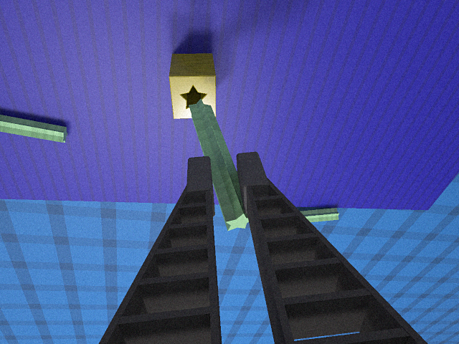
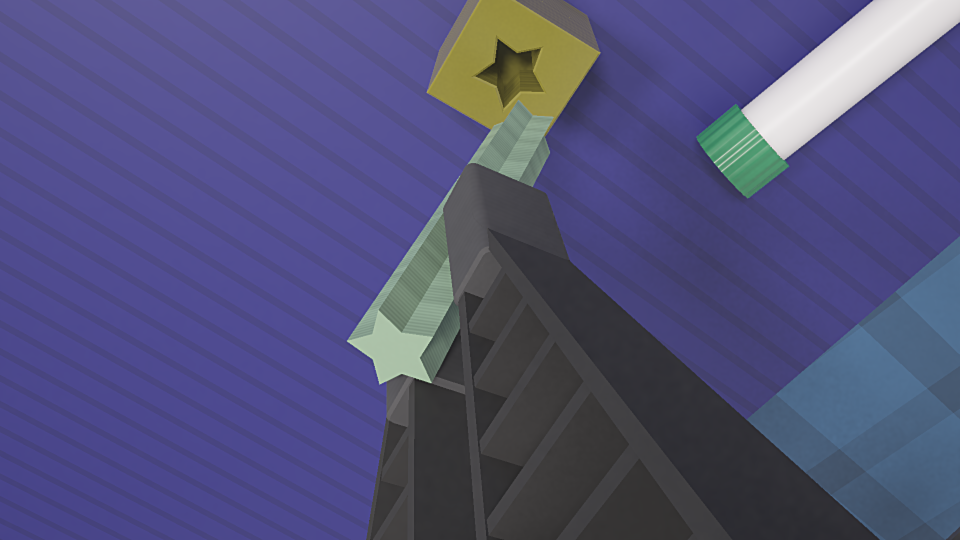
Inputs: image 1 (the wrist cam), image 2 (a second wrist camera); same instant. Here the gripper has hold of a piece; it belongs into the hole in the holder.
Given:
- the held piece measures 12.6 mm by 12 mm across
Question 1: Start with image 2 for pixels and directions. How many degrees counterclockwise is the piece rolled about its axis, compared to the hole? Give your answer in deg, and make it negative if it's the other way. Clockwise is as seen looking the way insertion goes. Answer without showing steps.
-9
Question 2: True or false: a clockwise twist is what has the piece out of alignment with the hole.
True
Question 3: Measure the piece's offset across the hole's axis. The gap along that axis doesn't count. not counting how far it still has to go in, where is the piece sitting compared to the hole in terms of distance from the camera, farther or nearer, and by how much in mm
farther, 5 mm
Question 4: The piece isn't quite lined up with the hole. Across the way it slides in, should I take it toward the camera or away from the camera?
toward
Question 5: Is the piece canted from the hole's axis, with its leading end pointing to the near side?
yes
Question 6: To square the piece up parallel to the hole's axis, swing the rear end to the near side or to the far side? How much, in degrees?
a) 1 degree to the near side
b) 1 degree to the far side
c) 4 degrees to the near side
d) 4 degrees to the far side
c
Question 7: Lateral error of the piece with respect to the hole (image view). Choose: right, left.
Right
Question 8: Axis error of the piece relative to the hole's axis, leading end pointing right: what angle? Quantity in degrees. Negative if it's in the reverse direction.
14
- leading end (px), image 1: (199, 108)
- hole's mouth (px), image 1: (193, 98)
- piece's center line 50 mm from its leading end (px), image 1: (223, 177)
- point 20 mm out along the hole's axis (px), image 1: (194, 114)
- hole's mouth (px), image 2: (512, 73)
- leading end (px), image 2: (526, 130)
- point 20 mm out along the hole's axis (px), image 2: (512, 101)
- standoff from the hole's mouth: 22 mm
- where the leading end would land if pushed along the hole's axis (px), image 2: (524, 97)
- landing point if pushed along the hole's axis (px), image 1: (198, 90)
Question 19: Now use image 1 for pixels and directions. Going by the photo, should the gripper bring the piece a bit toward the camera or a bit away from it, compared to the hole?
A bit away from the camera, 5 mm.
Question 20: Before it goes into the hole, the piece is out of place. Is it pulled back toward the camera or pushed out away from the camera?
Pulled back
